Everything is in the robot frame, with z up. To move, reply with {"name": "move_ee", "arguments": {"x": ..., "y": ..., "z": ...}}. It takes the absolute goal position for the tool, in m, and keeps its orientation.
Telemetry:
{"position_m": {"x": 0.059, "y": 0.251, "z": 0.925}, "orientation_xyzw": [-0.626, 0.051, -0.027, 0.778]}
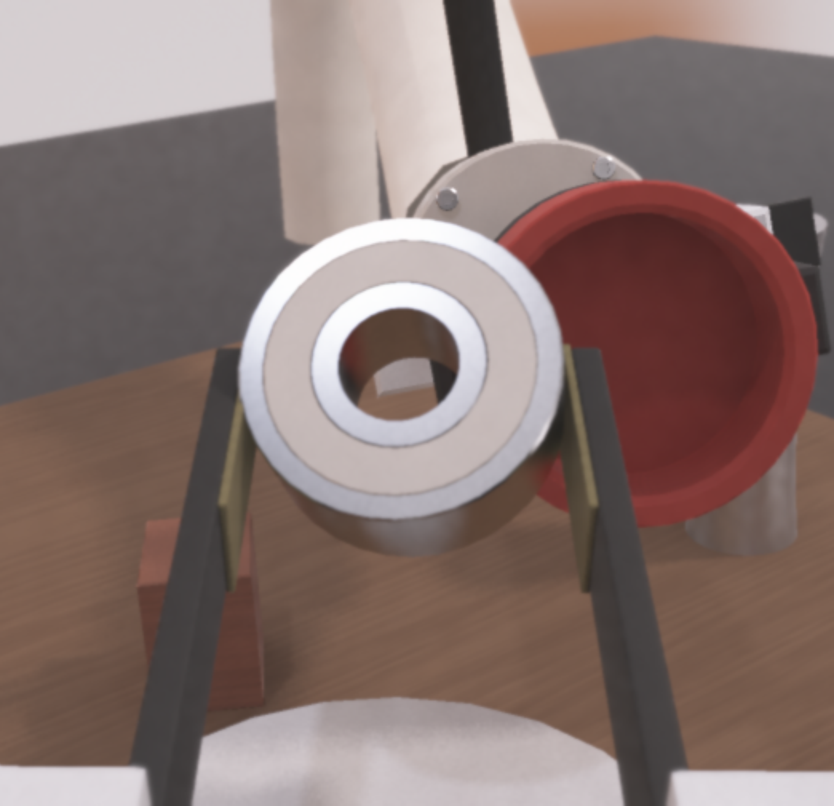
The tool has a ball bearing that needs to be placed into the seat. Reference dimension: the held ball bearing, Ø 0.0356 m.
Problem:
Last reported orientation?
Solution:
[-0.626, 0.051, -0.027, 0.778]
